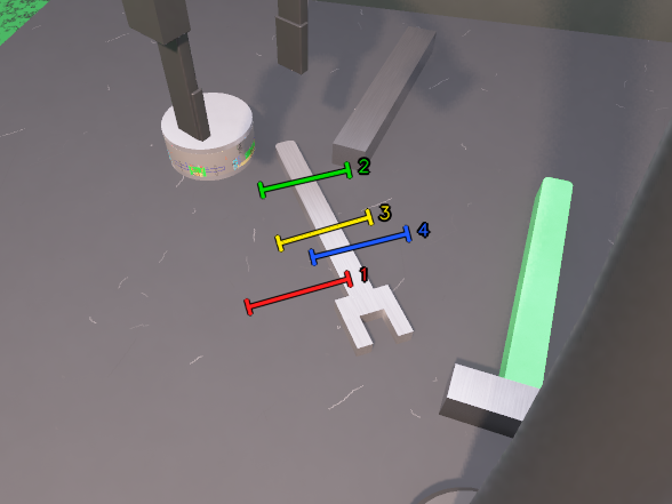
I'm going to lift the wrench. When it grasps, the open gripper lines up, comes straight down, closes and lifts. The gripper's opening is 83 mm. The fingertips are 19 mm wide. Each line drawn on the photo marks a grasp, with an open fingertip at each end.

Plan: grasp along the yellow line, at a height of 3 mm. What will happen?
It's held firmly, and lifts cleanly.
